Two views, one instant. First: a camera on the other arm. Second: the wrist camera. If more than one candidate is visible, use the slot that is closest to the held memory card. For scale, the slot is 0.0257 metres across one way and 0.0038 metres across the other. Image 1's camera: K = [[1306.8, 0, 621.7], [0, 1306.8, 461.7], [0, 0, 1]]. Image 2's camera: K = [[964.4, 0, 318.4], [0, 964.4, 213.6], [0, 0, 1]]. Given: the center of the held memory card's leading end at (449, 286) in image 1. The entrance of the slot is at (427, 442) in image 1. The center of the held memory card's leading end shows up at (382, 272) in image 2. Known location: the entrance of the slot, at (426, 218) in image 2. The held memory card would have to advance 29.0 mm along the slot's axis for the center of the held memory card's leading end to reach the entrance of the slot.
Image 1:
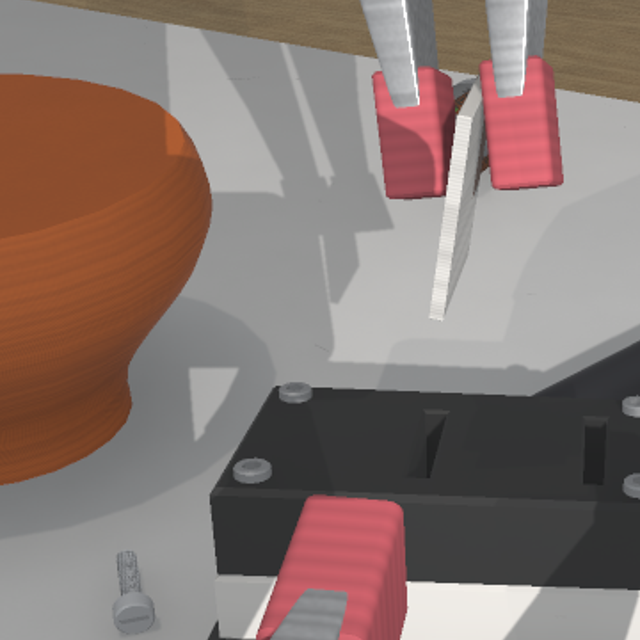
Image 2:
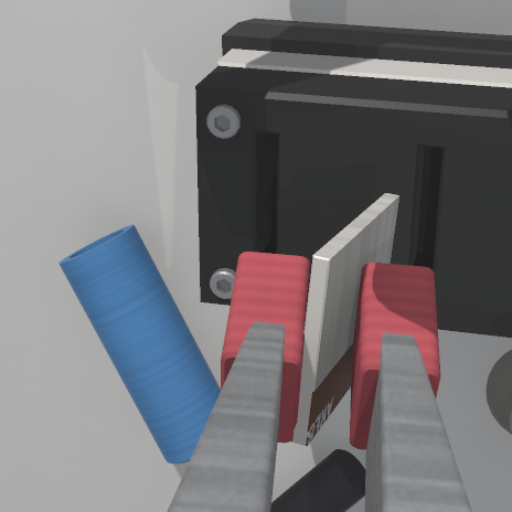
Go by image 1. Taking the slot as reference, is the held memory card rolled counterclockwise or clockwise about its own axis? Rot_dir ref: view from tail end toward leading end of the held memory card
clockwise
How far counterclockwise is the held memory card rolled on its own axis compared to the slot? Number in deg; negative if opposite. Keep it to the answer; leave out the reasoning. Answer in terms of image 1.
-3
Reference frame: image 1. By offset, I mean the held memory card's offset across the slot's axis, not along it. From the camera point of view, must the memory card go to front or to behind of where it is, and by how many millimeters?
To behind, 3.6 mm
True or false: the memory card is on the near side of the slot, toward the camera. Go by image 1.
True
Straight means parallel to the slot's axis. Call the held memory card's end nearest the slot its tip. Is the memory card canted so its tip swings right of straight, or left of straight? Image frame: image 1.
Left
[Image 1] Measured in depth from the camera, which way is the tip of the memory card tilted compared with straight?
Away from the camera
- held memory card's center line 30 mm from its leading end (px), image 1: (476, 103)
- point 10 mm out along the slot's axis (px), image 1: (426, 387)
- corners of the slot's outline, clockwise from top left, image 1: (425, 410), (447, 411), (429, 476), (405, 475)
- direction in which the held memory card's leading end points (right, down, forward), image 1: [-0.20, 0.82, 0.54]
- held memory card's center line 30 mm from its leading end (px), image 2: (315, 347)
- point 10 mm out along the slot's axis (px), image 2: (421, 241)
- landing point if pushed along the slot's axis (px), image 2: (402, 199)
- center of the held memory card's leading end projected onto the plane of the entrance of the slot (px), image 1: (451, 451)
